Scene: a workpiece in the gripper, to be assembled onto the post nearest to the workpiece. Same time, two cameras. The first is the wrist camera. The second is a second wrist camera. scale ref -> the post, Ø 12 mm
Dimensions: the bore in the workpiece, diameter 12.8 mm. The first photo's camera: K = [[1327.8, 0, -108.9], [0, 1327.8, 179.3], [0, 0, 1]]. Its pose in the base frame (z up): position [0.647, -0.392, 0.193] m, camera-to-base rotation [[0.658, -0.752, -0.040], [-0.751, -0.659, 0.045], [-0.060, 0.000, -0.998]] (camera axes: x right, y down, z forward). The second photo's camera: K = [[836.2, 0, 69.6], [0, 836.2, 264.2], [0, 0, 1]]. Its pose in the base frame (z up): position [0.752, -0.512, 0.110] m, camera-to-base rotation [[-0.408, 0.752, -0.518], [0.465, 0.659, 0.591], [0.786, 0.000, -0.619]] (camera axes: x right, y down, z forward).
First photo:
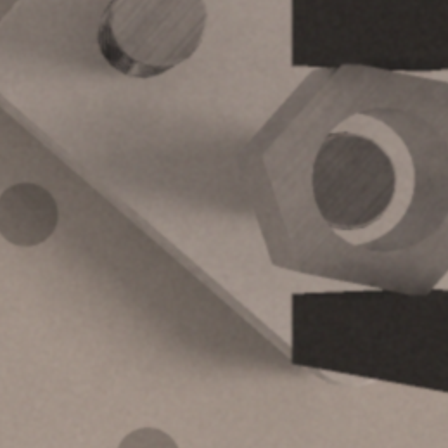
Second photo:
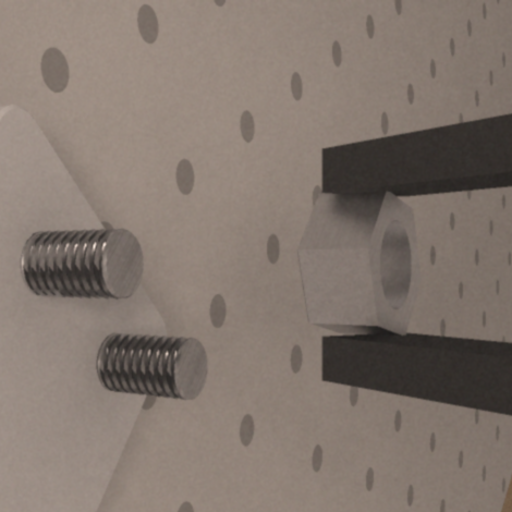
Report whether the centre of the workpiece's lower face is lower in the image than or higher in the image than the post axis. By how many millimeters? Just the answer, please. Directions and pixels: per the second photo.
0 mm
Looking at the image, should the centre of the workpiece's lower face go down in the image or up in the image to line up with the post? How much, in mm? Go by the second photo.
0 mm
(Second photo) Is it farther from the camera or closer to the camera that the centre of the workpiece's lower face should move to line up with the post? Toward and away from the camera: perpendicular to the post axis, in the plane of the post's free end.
closer
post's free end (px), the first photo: (348, 180)
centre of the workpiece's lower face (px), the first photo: (347, 178)
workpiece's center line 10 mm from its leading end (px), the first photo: (383, 179)
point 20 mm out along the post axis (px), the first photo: (402, 181)
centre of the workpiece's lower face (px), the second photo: (327, 265)
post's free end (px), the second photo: (125, 263)
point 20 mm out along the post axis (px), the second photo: (235, 263)
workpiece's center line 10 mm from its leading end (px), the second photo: (395, 264)
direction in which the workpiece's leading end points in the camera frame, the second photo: [-0.76, 0.01, 0.65]
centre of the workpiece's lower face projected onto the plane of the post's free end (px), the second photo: (153, 265)
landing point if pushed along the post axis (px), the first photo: (274, 179)
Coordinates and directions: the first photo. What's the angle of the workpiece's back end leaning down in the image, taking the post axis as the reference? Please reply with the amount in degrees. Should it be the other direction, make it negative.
0.4
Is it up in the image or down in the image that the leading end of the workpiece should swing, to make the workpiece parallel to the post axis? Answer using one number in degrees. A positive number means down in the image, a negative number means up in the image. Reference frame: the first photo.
0.4
